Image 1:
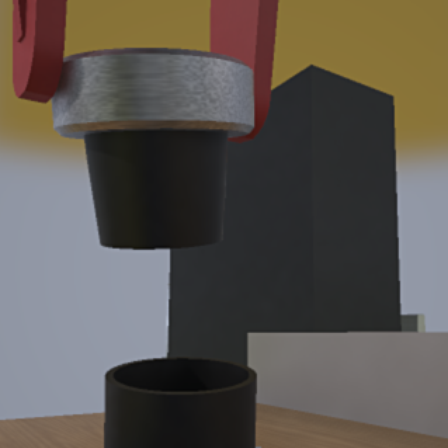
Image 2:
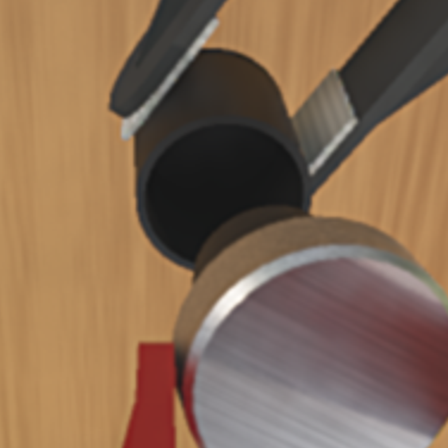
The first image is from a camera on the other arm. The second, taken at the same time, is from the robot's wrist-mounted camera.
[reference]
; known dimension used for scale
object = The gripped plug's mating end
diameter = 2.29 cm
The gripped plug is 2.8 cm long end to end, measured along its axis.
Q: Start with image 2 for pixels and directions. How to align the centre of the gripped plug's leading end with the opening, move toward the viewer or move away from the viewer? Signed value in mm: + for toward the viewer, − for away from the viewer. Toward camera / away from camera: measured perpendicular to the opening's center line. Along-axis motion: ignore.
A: 1.5
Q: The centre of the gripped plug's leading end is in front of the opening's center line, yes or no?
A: no
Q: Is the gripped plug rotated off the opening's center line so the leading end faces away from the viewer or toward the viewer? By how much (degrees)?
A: away, 3.7°
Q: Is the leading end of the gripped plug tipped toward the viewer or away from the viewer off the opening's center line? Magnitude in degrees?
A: away, 3.7°
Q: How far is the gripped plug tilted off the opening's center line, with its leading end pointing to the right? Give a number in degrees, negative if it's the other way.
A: -7.6
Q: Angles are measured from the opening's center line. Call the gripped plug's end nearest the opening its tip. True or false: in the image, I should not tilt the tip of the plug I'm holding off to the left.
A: True
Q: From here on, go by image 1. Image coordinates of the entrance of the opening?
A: [182, 373]
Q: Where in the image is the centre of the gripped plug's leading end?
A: [162, 240]
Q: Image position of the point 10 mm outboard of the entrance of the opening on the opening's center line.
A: [183, 316]
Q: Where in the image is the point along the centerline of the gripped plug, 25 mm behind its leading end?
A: [154, 87]
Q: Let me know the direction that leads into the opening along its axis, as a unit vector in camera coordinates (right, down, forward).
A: [-0.02, 1.00, 0.04]
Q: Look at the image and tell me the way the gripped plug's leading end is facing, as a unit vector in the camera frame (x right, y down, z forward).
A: [0.02, 0.98, 0.18]
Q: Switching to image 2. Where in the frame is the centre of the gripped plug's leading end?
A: [269, 279]
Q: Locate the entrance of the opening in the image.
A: [224, 198]
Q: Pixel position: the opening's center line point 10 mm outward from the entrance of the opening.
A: [230, 229]
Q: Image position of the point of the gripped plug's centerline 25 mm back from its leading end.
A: [322, 372]
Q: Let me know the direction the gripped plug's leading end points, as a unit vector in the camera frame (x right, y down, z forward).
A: [-0.18, -0.36, 0.92]
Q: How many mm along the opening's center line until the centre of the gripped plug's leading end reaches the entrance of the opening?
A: 23.2 mm
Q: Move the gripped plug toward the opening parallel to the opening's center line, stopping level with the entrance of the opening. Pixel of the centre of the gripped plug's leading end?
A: [250, 201]
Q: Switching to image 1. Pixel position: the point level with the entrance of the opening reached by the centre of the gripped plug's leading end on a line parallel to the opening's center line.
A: [160, 374]
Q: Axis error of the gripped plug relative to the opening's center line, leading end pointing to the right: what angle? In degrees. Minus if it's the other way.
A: 3.5
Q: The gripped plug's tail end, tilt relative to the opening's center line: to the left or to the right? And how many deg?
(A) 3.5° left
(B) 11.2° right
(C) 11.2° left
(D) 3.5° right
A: A
